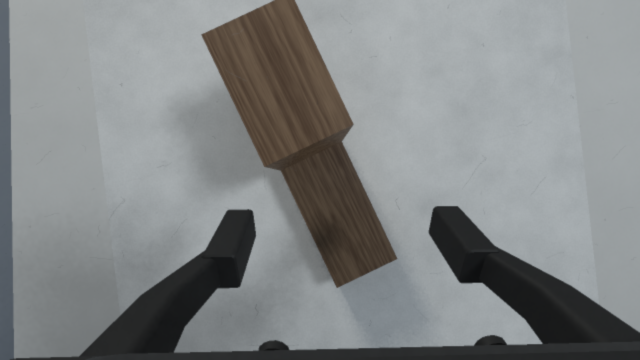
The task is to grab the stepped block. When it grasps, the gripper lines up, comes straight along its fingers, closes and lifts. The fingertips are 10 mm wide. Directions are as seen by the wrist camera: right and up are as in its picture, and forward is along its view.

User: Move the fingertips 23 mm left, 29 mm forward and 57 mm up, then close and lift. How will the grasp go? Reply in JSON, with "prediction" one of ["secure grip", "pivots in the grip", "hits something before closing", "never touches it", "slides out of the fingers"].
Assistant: {"prediction": "secure grip"}

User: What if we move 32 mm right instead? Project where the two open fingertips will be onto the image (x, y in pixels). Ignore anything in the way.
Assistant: (338, 223) and (513, 220)

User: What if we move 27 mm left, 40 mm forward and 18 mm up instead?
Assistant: (221, 177) and (349, 175)

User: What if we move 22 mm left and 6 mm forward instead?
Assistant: (202, 221) and (369, 218)
